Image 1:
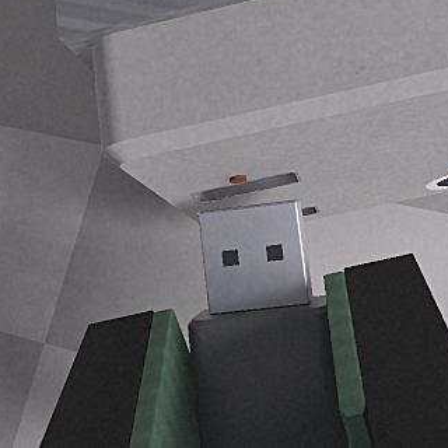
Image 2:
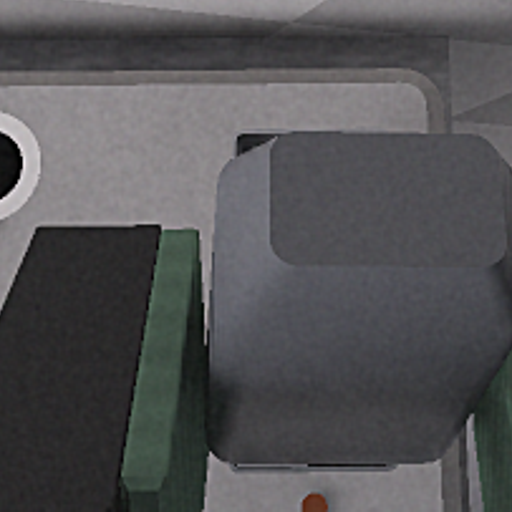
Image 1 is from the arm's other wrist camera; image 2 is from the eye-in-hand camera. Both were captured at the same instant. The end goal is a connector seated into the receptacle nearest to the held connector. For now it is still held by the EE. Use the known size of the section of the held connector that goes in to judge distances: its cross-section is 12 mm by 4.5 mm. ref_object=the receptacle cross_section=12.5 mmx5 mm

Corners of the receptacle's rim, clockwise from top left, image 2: (233, 397), (393, 395), (395, 465), (232, 468)
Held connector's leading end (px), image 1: (249, 205)
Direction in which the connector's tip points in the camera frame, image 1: [-0.12, -0.98, 0.14]
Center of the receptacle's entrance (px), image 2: (313, 431)
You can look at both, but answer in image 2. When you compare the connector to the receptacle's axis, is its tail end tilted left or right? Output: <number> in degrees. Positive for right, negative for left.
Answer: 4.6
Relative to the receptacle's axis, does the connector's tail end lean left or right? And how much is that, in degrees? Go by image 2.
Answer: 4.6° right
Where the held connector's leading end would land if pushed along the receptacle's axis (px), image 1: (246, 187)
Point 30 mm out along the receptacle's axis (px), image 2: (313, 428)
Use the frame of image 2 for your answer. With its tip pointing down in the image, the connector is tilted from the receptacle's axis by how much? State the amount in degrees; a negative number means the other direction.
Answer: 13.7
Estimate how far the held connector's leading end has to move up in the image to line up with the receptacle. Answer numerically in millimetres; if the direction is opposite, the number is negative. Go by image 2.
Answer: 0.2
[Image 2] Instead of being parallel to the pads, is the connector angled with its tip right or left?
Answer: Left
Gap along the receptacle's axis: 2.3 mm
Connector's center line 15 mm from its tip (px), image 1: (265, 333)
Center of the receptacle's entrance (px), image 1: (246, 187)
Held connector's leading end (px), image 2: (313, 433)
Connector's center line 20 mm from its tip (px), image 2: (338, 352)
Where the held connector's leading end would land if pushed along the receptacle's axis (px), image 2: (313, 433)
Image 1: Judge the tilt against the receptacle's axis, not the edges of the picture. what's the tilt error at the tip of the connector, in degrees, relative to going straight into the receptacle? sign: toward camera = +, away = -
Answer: +14.3°
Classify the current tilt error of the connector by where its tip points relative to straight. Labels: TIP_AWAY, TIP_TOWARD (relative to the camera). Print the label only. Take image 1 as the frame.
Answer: TIP_TOWARD
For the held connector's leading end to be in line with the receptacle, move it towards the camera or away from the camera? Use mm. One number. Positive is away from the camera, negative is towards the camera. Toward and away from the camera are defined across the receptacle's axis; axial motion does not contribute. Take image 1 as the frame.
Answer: 0.2
